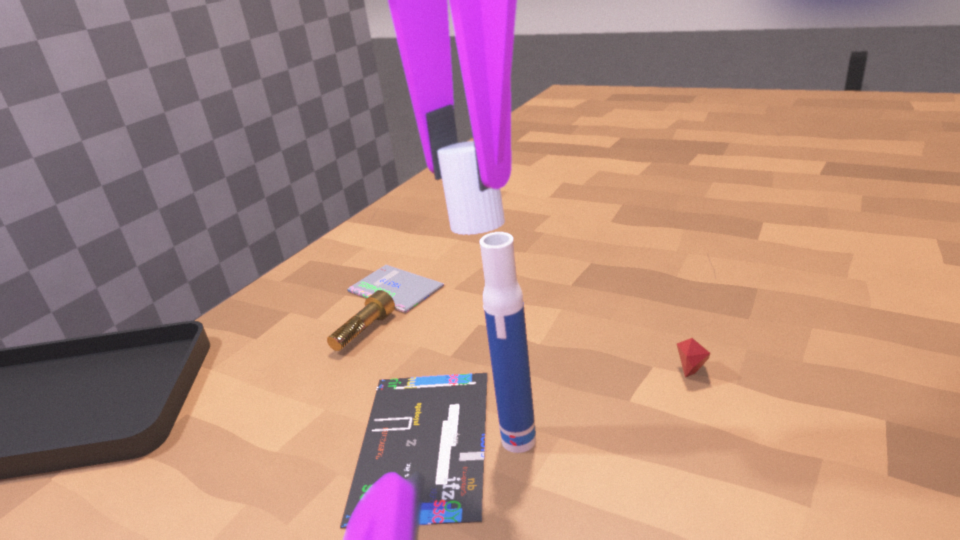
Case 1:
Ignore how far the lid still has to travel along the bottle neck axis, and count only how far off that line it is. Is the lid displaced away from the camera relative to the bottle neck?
No
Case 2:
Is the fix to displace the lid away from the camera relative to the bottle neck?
Yes
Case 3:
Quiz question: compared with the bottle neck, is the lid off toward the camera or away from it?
Toward it
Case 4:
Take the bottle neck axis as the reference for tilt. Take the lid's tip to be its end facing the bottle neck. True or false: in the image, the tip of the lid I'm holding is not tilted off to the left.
True
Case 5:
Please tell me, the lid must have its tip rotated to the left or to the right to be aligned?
To the left.
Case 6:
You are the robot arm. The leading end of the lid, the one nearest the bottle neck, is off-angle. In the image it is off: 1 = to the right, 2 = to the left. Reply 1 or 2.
1
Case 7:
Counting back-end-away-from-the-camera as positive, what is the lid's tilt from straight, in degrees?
8 degrees
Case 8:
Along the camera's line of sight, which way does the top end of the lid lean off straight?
Away from the camera
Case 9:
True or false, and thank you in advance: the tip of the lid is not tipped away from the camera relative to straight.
True
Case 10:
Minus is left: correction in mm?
5.6 mm
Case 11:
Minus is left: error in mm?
-5.6 mm
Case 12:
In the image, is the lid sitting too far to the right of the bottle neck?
No
